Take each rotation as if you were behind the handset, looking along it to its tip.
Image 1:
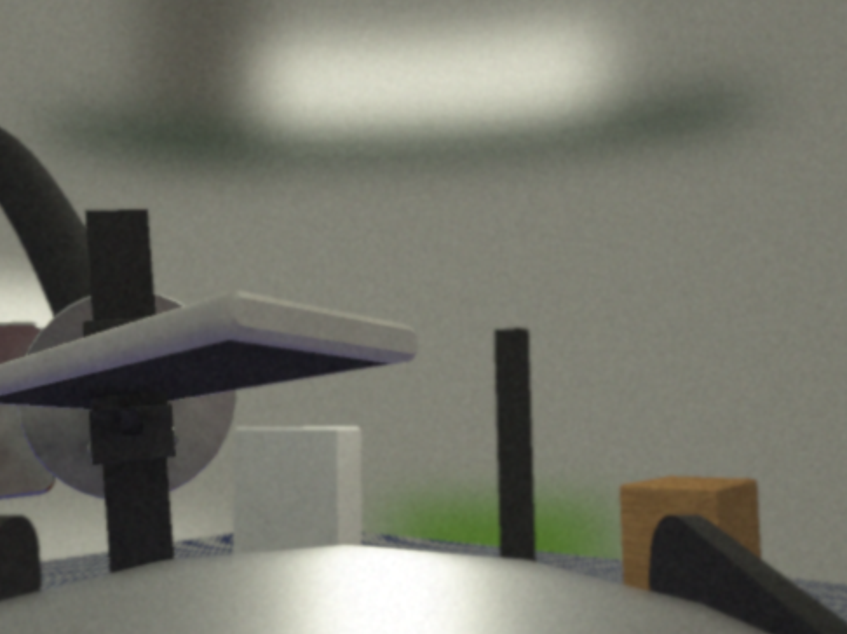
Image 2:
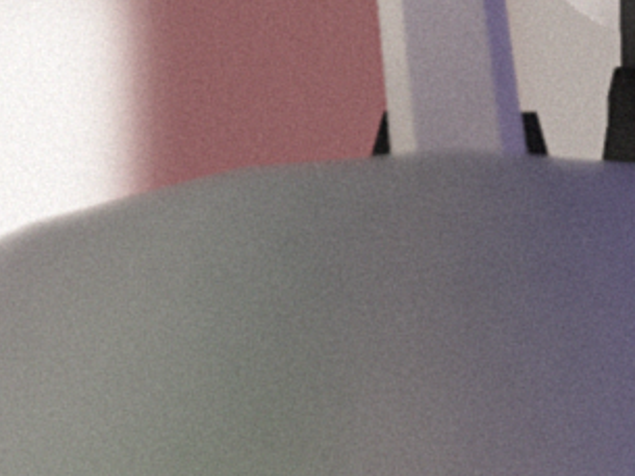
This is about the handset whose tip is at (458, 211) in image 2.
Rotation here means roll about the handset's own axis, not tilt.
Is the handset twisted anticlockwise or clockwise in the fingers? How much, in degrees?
anticlockwise, 7 degrees
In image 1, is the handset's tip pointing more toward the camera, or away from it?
toward
